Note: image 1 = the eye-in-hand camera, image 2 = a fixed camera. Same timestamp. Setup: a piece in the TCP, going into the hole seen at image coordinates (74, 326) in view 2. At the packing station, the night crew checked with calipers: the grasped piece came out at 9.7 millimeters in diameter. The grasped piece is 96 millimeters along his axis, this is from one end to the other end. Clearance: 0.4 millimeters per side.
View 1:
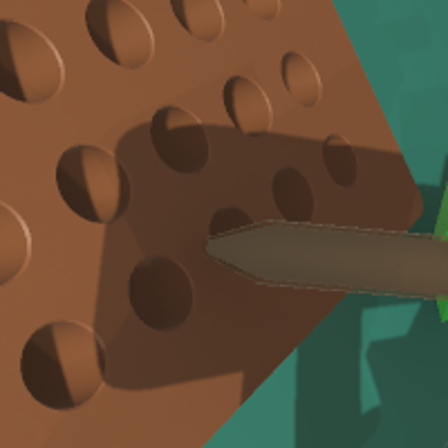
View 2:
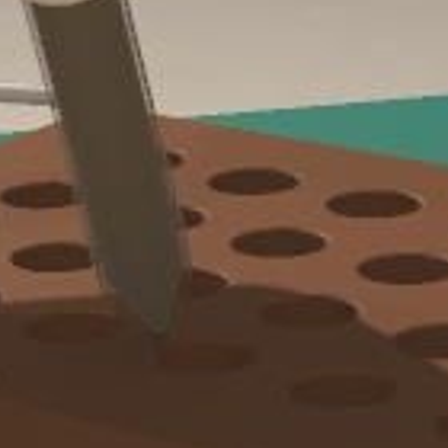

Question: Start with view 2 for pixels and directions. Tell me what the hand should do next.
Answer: Swing the piece's back end 9° right and 26° to the far side, pivoting on its tip. Shift the piece 9 mm left and 5 mm to the far side. Then slide it straight in.
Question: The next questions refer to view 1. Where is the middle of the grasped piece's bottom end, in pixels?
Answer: (204, 246)
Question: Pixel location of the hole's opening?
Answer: (163, 292)
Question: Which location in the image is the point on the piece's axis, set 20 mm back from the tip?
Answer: (342, 258)
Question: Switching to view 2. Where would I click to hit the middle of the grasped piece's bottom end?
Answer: (160, 331)
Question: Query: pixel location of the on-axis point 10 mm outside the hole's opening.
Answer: (69, 233)
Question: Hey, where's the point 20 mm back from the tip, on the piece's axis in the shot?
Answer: (123, 188)
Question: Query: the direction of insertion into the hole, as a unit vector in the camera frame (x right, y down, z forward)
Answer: [0.08, 0.97, 0.25]
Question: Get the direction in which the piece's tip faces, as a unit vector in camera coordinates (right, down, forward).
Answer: [0.26, 0.75, 0.61]
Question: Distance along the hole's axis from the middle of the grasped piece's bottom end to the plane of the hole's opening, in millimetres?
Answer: 1 mm
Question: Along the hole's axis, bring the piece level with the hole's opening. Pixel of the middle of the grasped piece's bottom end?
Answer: (160, 337)
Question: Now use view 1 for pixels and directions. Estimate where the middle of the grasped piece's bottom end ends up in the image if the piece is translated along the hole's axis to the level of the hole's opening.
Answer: (200, 247)
